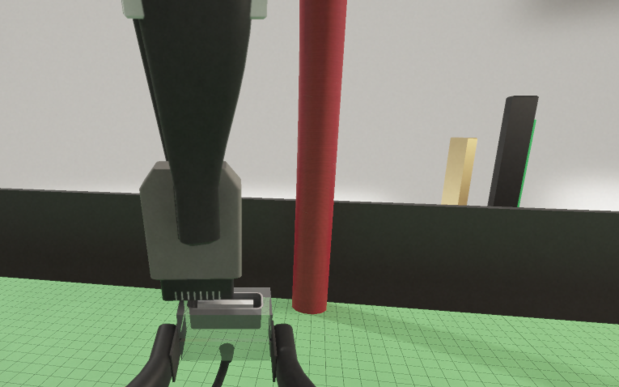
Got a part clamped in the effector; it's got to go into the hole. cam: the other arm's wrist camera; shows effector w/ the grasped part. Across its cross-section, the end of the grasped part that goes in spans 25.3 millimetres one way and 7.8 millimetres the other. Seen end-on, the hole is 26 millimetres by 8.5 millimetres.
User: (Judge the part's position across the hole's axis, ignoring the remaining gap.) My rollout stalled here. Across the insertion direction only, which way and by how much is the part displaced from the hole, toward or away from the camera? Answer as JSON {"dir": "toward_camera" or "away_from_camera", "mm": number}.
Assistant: {"dir": "away_from_camera", "mm": 1.8}

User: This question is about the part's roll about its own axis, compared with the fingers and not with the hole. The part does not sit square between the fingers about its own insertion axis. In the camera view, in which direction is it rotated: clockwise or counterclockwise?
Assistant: Clockwise

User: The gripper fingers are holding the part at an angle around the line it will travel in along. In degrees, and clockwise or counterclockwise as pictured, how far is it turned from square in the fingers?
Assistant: 13.2 degrees, clockwise

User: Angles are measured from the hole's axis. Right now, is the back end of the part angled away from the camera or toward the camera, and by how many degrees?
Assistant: Away from the camera, 1.8 degrees

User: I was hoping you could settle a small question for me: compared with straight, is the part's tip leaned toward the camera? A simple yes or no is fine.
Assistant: Yes

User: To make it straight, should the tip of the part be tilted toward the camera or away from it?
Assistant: The tip should be tilted 1.8° away from the camera.

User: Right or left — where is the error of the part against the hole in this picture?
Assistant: Left

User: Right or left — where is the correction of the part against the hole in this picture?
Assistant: Right

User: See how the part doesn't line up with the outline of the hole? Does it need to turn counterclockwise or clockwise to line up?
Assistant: clockwise

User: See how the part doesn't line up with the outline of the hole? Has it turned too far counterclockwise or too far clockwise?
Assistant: counterclockwise

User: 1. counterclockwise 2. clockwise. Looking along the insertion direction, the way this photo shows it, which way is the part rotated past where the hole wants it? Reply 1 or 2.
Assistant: 1
